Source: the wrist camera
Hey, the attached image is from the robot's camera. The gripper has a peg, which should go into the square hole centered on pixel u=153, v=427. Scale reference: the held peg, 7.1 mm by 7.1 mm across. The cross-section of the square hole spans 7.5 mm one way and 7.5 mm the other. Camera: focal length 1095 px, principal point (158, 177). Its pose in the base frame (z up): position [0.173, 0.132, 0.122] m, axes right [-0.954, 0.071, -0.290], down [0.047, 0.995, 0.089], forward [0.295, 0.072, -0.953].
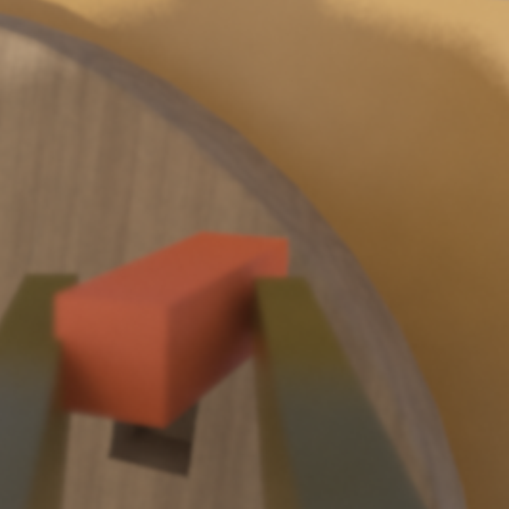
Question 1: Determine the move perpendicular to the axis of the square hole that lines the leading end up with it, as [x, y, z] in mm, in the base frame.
[10.7, 14.3, 0.0]

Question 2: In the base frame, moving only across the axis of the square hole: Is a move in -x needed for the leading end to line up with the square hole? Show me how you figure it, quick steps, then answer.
Move right ≈ -9.6 mm, along [-1.00, 0.07, 0.00]
Move down in the image ≈ 15.1 mm, along [0.07, 1.00, 0.00]
x: -9.6 × -1.0 + 15.1 × 0.07 = 10.7 mm
Final answer: no

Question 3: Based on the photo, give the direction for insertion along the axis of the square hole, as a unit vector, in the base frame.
[0.00, 0.00, -1.00]

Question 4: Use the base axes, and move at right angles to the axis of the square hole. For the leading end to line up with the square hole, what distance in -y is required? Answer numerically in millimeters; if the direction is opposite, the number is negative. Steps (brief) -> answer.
Move right ≈ -9.6 mm, along [-1.00, 0.07, 0.00]
Move down in the image ≈ 15.1 mm, along [0.07, 1.00, 0.00]
y: -9.6 × 0.07 + 15.1 × 1.0 = 14.4 mm
Final answer: -14.4

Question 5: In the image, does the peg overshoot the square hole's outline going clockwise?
No.

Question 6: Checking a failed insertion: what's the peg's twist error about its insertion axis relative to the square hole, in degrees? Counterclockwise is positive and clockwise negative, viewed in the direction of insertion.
7°

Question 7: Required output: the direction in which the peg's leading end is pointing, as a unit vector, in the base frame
[-0.11, -0.01, -0.99]

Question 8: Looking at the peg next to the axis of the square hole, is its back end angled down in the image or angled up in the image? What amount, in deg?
1° down

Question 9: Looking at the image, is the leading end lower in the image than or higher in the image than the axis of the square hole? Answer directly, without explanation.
higher

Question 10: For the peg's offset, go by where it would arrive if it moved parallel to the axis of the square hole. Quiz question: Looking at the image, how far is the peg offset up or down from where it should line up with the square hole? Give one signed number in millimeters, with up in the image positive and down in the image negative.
+15.1 mm

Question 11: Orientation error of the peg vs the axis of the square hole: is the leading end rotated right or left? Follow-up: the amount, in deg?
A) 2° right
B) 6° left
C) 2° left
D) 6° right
D

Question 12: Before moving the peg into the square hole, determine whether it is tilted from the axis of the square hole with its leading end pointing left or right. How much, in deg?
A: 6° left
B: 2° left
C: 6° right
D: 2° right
C
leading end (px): (243, 279)
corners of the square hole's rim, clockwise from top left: (119, 378), (199, 396), (187, 478), (108, 458)
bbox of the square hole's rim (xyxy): [108, 378, 199, 478]
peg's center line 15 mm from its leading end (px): (170, 323)
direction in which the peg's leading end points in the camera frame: [0.39, -0.11, 0.91]
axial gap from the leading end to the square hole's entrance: 7.1 mm
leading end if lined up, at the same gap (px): (127, 454)
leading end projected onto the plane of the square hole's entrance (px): (261, 264)
